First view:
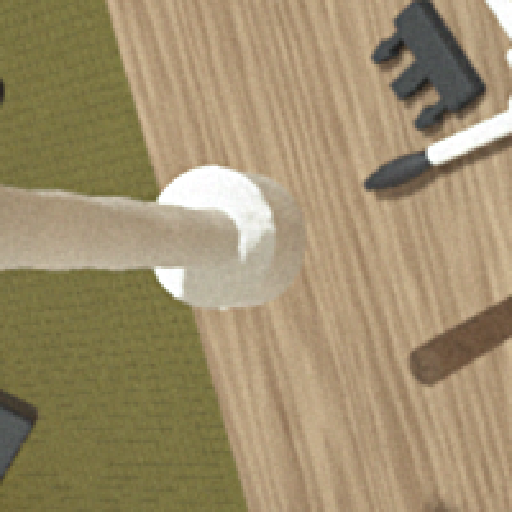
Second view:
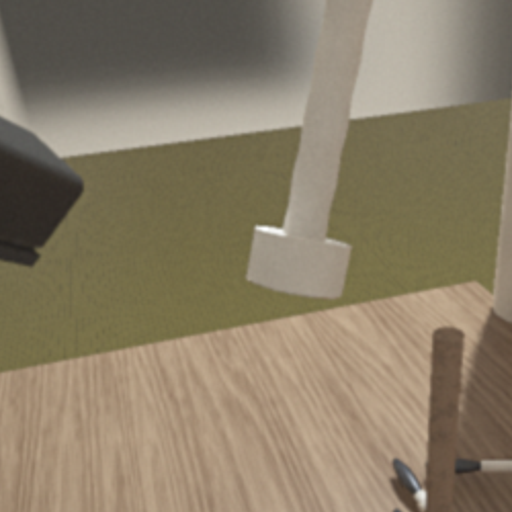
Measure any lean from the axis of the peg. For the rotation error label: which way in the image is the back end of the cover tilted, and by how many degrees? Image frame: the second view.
Right, 13°
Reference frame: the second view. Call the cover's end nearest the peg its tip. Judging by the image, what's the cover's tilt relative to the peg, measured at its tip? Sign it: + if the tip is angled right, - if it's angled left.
-13°
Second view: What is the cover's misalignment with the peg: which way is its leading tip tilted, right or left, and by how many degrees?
Left, 13 degrees
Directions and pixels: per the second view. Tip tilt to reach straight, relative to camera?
19° away from the camera.
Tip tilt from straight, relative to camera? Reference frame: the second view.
19° toward the camera.
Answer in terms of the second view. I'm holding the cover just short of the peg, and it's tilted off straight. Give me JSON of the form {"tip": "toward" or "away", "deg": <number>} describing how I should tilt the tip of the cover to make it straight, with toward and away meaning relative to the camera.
{"tip": "away", "deg": 19}
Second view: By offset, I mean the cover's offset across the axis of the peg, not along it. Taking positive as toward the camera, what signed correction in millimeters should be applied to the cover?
+11.0 mm
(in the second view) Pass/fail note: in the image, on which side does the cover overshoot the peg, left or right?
Left
